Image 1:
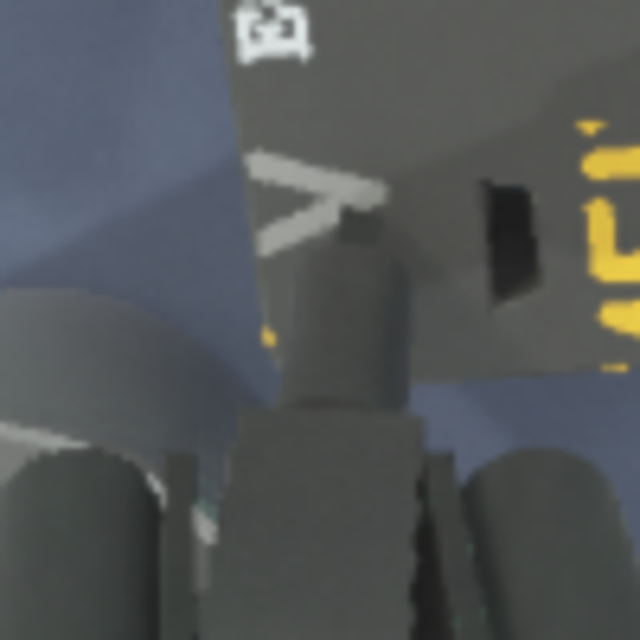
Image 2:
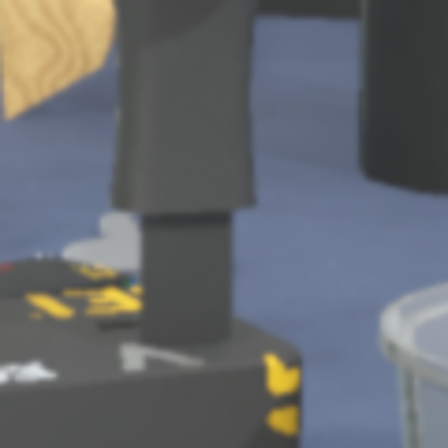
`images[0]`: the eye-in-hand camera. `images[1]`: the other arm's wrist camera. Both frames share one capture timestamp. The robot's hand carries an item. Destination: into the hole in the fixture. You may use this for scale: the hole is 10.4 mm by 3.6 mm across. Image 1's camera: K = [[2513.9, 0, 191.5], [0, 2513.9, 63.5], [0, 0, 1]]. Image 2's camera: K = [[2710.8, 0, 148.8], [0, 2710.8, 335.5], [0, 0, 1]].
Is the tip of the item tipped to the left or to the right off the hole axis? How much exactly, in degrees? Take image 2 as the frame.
0°

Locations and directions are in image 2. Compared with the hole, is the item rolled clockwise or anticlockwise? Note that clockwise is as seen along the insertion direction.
clockwise

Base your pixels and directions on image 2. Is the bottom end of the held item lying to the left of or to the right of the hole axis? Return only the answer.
right

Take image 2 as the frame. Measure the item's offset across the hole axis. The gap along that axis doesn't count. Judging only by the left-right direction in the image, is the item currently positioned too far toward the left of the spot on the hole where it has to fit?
No

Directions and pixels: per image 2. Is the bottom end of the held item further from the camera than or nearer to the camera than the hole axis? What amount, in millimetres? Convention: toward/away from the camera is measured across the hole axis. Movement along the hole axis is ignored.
nearer, 10 mm

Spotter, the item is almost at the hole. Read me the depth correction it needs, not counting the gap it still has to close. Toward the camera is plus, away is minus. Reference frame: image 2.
-10 mm

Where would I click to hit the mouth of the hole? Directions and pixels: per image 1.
(512, 244)

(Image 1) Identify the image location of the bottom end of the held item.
(361, 260)

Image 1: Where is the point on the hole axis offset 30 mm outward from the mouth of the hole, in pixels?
(514, 430)

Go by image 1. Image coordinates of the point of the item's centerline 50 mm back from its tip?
(315, 613)

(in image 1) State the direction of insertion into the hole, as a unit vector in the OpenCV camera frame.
[0.11, -0.33, 0.94]

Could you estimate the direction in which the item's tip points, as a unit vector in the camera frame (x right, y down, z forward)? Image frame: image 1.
[0.12, -0.33, 0.94]

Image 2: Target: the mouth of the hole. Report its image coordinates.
(138, 321)

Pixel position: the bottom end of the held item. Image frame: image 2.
(181, 339)

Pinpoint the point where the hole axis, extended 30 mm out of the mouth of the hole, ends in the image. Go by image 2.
(139, 40)

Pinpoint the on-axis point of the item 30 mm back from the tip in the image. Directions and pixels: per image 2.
(184, 47)

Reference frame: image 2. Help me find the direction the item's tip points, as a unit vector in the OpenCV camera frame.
[-0.01, 0.97, 0.23]

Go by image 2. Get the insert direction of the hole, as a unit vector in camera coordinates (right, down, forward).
[0.00, 0.97, 0.23]

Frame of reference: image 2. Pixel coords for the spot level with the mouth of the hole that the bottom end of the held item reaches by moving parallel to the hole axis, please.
(181, 345)

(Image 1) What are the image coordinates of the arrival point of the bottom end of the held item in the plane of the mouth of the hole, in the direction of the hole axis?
(362, 257)

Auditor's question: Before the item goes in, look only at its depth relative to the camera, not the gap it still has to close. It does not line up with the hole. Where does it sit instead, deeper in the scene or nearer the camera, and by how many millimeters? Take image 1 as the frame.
Deeper in the scene, 2 mm
